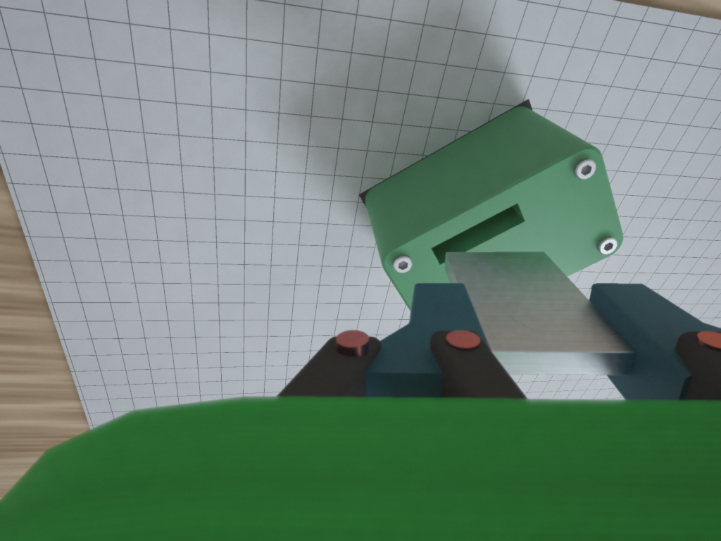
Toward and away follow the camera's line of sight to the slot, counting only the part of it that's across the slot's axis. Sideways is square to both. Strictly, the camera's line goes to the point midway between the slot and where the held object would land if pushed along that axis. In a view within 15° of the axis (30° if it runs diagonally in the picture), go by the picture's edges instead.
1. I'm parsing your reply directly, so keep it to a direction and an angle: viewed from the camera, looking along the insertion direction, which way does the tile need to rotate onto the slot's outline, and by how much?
counterclockwise 29°

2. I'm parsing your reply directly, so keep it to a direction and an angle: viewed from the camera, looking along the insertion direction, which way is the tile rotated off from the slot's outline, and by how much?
clockwise 29°

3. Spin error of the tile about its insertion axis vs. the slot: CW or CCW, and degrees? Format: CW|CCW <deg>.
CW 29

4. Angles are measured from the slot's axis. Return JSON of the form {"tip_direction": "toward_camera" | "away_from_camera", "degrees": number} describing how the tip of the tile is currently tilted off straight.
{"tip_direction": "away_from_camera", "degrees": 12}

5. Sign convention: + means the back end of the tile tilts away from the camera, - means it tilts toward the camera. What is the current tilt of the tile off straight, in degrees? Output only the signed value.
-12

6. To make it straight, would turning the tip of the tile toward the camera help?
Yes
